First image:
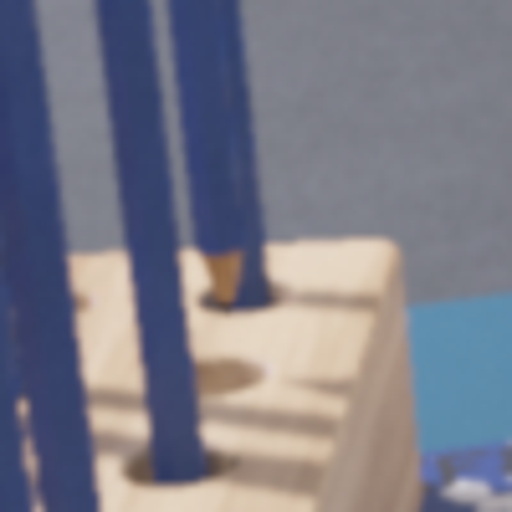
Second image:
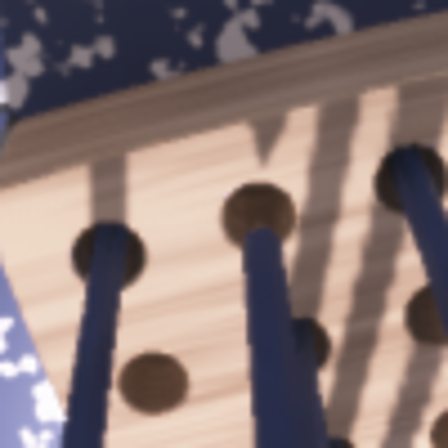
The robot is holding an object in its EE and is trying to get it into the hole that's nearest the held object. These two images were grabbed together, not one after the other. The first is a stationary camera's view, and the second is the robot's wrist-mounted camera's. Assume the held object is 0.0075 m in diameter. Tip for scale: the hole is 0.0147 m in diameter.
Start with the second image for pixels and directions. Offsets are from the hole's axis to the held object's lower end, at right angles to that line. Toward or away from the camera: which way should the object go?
Away from the camera
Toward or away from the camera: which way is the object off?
Toward the camera
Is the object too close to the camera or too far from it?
Too close
